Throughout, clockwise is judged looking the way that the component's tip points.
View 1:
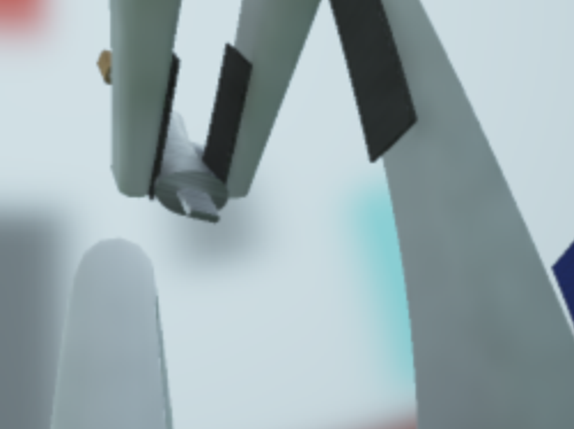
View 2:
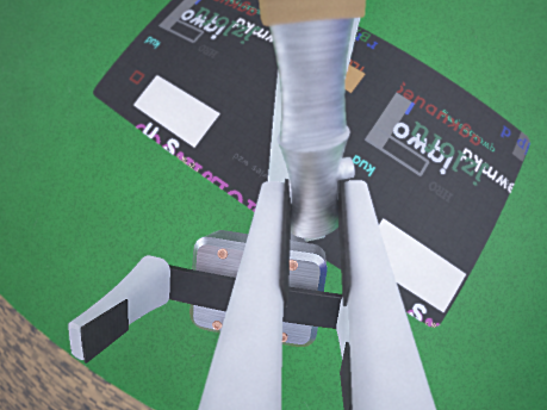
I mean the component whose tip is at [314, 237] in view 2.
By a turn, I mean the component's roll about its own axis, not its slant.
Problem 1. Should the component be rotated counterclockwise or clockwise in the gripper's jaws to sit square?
Clockwise

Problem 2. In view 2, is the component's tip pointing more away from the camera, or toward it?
Away
